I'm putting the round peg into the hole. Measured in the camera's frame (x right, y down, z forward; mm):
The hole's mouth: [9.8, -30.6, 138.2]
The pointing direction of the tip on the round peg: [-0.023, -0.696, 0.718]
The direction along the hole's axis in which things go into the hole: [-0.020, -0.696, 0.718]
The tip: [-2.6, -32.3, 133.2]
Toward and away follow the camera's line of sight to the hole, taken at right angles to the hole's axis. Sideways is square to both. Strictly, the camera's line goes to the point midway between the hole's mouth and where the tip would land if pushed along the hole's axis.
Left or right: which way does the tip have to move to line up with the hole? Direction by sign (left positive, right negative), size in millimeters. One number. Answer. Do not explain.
-12.0

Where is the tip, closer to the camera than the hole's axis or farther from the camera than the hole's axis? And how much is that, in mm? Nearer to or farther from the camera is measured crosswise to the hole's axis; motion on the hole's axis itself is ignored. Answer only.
closer, 5.7 mm

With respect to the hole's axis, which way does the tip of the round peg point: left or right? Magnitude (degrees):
0°

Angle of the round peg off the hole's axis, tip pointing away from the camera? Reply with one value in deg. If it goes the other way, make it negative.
0
